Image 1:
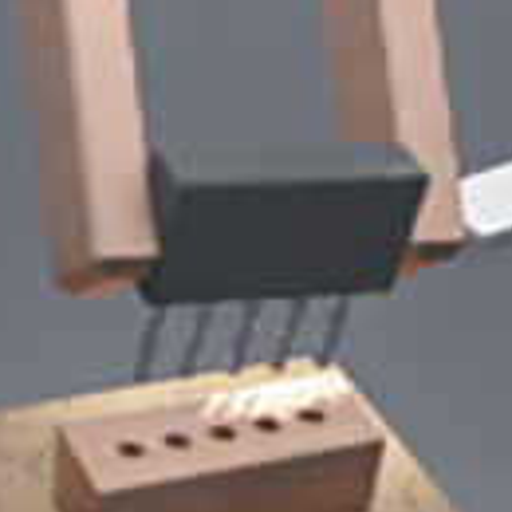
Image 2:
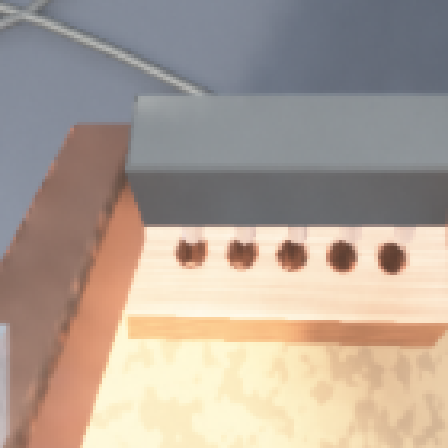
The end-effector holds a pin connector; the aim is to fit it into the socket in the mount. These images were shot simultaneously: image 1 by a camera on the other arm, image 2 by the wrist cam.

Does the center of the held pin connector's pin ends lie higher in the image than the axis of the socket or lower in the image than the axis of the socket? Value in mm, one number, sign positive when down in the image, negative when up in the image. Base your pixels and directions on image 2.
0.1
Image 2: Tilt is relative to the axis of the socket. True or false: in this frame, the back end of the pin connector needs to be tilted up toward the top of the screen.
False
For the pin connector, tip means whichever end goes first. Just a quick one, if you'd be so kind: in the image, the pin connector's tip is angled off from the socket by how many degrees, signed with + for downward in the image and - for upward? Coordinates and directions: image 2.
+3.0°
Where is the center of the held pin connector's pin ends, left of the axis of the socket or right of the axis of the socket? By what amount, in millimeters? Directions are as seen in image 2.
0.0 mm
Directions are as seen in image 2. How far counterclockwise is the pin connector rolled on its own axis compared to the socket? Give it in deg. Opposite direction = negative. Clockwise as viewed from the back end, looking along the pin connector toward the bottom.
0.0
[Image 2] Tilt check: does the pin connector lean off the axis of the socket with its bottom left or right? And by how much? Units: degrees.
right, 6.3 degrees
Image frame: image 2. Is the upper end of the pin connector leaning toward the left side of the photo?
Yes
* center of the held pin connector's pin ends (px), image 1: x=232, y=370
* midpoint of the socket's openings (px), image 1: x=223, y=430
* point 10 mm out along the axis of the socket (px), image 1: x=235, y=350
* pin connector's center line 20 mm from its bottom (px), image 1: x=284, y=198
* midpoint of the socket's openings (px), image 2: x=292, y=253
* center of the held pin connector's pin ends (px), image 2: x=298, y=232
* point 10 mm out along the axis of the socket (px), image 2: x=301, y=224
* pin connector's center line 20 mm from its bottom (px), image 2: x=293, y=149
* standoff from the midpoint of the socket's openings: 7.4 mm
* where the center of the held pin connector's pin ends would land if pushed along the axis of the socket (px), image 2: x=292, y=254
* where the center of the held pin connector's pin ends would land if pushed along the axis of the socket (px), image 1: x=223, y=430
